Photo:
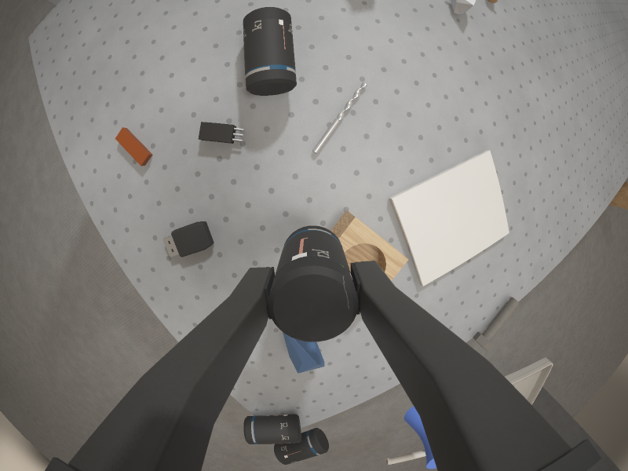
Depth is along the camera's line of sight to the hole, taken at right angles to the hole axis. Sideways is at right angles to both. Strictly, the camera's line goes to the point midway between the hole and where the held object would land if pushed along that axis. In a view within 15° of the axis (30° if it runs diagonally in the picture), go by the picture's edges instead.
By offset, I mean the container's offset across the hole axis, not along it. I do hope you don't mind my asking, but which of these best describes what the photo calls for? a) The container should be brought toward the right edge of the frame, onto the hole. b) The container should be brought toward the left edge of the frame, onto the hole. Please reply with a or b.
a
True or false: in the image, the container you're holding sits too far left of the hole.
True
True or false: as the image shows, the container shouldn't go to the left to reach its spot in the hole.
True
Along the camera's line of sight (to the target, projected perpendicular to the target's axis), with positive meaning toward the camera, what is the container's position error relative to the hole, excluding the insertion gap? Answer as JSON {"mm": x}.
{"mm": 31.3}
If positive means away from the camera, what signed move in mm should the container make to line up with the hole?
+31.3 mm
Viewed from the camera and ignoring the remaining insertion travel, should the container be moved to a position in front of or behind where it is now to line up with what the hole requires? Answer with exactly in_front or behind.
behind
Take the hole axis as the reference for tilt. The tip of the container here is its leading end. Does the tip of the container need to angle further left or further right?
Further left
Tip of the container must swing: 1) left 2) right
1
